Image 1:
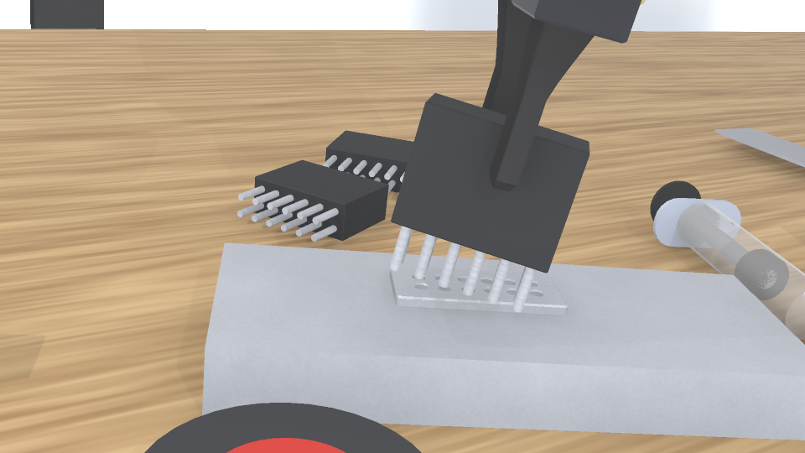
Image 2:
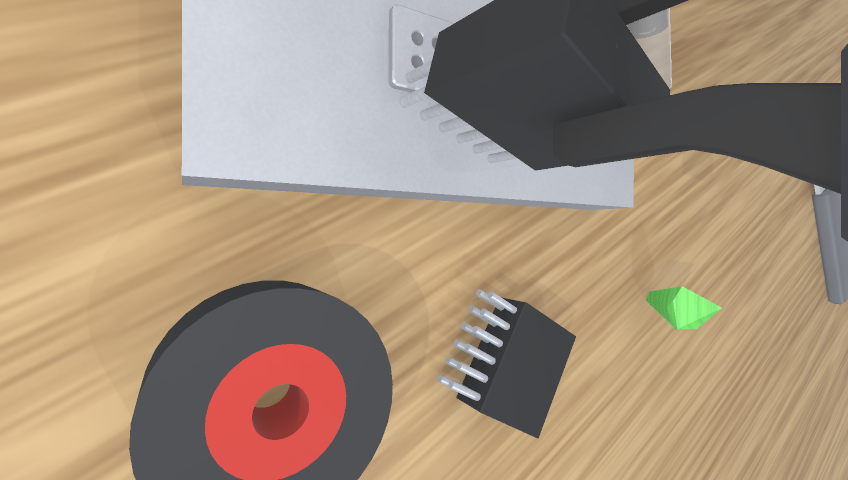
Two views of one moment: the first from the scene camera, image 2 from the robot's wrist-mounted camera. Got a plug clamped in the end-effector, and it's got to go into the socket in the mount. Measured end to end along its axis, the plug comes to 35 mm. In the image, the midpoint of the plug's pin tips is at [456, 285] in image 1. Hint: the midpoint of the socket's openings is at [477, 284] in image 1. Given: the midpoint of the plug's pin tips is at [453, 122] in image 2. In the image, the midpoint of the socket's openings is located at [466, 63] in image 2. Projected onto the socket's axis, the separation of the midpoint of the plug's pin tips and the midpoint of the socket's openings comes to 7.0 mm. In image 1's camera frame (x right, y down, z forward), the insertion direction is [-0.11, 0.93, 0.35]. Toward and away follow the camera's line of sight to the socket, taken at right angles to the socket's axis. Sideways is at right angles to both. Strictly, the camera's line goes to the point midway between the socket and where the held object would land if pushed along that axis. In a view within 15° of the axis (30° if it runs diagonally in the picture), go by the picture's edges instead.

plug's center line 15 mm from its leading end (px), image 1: [478, 216]
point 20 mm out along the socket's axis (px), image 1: [490, 198]
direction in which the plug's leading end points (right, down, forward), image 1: [-0.27, 0.91, 0.31]
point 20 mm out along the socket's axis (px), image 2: [530, 24]
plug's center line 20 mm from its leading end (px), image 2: [537, 95]
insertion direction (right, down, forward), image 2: [-0.51, -0.01, 0.86]
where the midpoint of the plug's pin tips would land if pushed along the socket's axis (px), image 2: [435, 129]
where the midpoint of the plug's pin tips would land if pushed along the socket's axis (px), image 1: [452, 316]

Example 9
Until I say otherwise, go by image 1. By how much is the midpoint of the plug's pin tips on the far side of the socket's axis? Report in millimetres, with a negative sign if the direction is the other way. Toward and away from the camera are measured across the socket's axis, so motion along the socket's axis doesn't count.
-17.8

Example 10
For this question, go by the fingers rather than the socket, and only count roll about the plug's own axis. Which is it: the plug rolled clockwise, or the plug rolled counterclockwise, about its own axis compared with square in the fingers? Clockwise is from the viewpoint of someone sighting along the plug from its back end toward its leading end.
clockwise

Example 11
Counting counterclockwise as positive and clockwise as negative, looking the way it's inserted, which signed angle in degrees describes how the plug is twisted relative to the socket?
-17°

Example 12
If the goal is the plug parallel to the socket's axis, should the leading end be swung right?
yes

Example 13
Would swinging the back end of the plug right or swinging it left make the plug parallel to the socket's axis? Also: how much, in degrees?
9° left

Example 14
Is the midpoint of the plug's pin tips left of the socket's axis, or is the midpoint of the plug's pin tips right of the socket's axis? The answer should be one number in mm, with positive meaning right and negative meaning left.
-4.3

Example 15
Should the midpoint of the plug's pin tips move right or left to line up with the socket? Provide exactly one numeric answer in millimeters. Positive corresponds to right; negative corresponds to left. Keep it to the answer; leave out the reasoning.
4.3

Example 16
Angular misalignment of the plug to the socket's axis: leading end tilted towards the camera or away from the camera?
towards

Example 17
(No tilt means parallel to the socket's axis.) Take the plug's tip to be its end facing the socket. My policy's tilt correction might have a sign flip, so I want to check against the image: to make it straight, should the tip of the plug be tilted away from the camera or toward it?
The tip should be tilted away from the camera.
